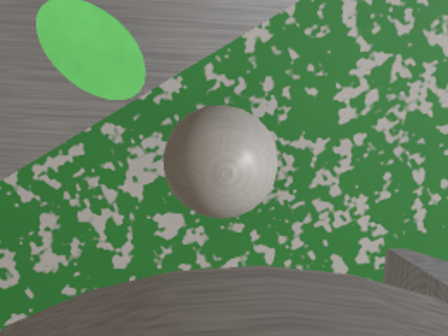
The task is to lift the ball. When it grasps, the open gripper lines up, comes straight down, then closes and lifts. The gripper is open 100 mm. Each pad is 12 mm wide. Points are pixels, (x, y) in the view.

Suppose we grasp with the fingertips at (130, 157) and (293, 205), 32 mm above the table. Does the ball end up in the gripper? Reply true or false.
true
